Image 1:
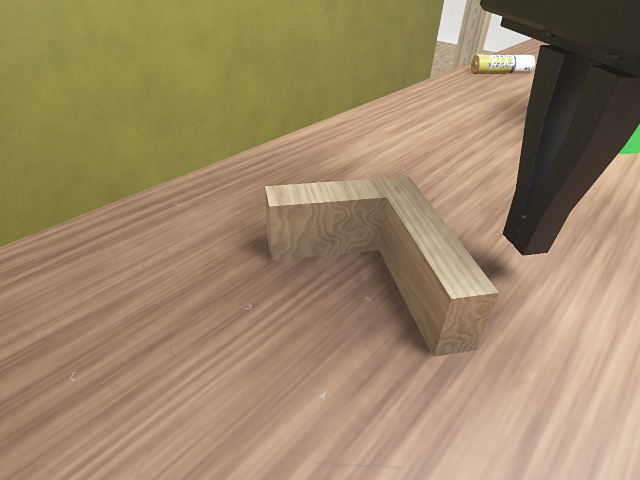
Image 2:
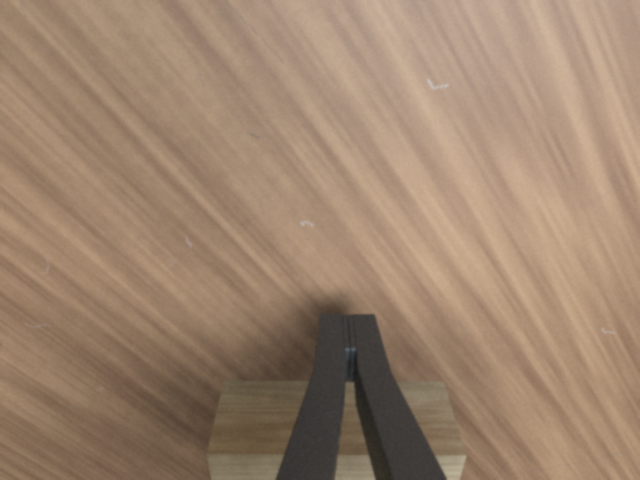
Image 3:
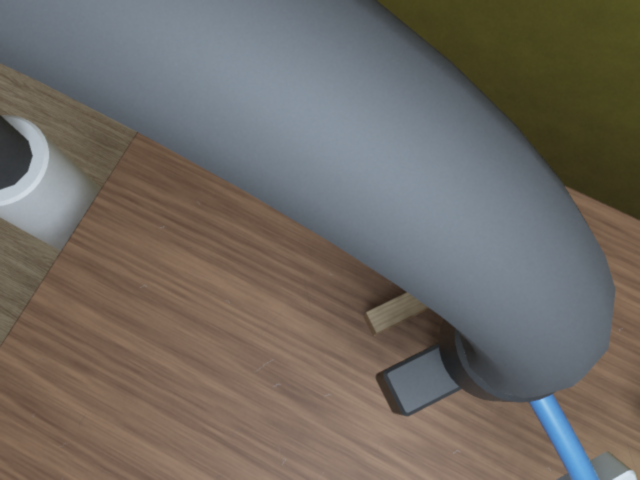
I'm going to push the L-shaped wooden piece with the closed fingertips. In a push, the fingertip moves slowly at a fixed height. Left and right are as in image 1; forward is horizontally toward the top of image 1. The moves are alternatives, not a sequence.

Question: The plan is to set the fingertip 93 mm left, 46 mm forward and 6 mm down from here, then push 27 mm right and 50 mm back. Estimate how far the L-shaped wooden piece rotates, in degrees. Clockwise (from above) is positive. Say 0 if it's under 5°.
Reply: 0

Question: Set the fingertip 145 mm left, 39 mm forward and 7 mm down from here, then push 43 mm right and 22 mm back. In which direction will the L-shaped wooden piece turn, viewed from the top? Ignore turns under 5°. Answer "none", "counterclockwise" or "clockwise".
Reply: counterclockwise

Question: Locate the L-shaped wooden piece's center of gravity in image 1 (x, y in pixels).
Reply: (380, 239)

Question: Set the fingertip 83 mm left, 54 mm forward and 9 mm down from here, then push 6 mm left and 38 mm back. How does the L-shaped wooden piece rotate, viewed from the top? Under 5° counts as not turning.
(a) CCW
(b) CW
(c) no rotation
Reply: a

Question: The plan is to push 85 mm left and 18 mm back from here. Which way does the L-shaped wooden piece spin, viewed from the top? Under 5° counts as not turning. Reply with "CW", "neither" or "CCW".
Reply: CW

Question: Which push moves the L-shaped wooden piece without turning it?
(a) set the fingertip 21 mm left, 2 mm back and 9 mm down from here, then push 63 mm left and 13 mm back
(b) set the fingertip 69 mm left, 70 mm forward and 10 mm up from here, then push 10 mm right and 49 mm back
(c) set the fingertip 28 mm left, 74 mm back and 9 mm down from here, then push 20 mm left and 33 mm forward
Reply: (c)

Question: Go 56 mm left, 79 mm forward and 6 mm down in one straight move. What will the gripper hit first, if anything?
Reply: Nothing

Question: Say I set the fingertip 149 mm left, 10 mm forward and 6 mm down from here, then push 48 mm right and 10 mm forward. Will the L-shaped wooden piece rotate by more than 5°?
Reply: Yes

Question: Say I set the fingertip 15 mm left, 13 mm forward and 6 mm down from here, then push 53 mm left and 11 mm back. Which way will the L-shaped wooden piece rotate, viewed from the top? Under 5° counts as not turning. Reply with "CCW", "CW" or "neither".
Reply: neither

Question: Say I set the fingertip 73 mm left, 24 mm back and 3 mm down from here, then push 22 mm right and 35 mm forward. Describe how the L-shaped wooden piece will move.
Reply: It slides, and turns counterclockwise by about 25° (seen from above).

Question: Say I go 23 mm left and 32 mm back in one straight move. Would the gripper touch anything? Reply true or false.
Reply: false

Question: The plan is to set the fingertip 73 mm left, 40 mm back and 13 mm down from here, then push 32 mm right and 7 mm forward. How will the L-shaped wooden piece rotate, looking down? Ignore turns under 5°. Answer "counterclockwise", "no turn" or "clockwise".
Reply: counterclockwise

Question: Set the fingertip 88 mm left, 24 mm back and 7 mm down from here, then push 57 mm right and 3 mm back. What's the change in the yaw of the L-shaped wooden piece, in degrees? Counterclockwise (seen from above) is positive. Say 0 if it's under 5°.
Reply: 27

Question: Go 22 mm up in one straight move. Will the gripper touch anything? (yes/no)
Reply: no

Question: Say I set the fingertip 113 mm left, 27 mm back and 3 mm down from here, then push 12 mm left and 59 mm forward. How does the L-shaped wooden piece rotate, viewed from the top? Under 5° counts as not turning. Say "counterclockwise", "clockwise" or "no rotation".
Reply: clockwise
